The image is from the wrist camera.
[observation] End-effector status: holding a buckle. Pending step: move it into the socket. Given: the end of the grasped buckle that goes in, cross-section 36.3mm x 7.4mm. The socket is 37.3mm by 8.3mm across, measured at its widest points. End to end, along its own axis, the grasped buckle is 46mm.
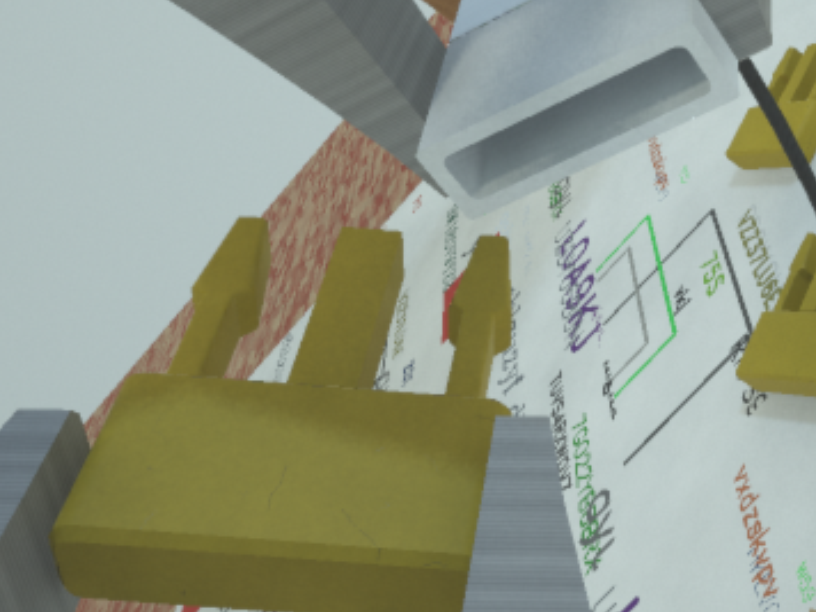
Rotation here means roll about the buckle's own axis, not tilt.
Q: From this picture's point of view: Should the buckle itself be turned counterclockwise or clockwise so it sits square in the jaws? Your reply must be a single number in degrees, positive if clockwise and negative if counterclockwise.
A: -4
